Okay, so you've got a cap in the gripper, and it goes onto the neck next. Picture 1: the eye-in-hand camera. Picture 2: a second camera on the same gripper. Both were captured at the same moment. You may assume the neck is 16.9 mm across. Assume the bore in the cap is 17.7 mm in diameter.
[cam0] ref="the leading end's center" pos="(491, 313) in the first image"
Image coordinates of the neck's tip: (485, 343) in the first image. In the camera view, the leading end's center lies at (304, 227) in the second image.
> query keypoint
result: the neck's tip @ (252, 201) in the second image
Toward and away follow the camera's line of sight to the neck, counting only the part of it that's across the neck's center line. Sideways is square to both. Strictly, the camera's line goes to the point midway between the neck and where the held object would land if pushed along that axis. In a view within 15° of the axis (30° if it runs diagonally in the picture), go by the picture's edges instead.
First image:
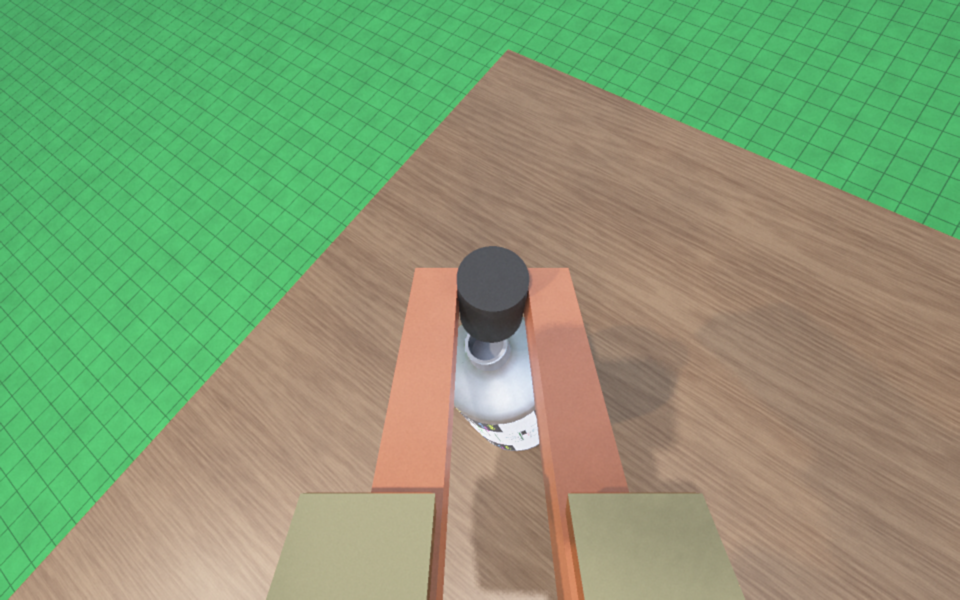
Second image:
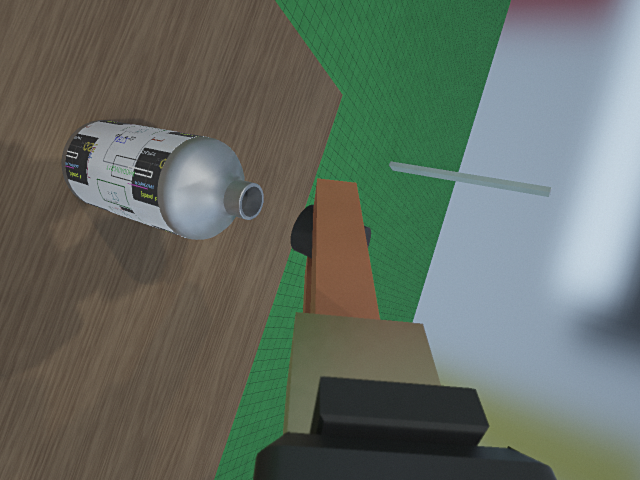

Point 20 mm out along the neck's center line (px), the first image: (476, 324)
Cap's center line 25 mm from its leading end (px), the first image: (492, 279)
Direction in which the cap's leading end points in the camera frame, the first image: [0.00, 0.41, 0.91]
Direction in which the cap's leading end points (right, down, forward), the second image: [-0.84, -0.38, 0.38]
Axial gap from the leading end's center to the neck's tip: 27.6 mm
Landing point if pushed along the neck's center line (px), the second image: (254, 213)
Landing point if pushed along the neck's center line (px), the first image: (501, 340)

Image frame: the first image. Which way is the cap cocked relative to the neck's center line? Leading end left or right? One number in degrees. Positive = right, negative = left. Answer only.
-9

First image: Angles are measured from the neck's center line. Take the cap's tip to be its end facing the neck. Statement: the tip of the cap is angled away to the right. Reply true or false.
false

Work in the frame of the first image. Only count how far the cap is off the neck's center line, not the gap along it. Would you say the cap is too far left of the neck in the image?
No

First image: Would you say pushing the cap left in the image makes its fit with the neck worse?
No

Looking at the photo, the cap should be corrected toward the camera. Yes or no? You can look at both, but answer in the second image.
Yes

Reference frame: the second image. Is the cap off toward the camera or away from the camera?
away from the camera

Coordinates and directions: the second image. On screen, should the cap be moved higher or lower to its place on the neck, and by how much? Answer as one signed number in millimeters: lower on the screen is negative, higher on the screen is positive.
+5.0 mm

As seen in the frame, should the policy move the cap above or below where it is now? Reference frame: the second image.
Above
